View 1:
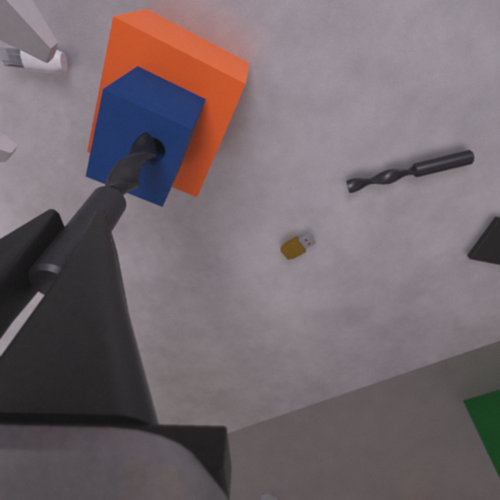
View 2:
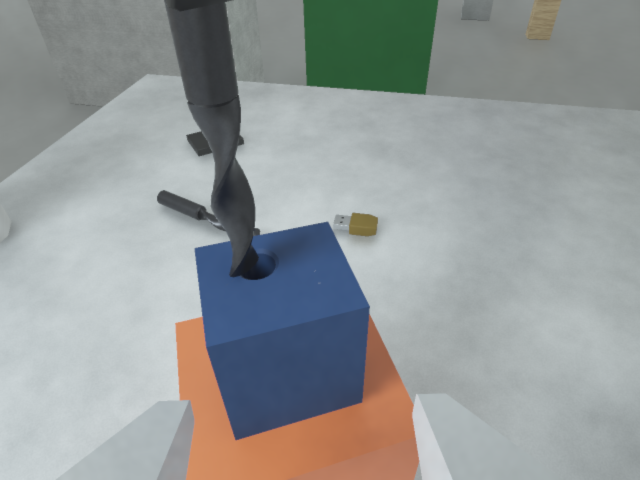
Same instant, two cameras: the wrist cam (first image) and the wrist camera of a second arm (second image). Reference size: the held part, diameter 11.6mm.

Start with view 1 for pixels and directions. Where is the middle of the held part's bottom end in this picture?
(149, 144)
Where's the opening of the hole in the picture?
(152, 151)
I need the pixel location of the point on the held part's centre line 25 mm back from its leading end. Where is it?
(133, 166)
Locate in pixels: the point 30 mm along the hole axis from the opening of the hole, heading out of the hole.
(133, 179)
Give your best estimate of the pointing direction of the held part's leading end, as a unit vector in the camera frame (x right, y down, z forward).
[0.03, -0.60, 0.80]
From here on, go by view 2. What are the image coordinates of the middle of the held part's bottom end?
(244, 265)
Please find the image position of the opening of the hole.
(256, 263)
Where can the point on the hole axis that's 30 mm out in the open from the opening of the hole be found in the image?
(243, 182)
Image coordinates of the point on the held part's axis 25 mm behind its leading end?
(231, 198)
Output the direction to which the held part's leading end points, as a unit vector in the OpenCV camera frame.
[0.00, 0.76, 0.65]
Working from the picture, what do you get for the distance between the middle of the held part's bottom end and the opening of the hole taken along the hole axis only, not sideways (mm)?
1.8
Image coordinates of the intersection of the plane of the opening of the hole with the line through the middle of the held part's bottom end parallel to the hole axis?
(245, 269)
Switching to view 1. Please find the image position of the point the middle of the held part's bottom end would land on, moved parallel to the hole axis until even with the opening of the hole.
(150, 142)
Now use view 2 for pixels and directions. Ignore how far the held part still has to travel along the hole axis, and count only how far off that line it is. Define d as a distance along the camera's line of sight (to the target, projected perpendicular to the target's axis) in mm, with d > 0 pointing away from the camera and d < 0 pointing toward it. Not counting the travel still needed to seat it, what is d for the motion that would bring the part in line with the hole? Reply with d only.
1.8
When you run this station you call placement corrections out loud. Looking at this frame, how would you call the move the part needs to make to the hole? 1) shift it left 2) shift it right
2
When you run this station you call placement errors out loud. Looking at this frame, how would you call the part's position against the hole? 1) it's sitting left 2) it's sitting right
1
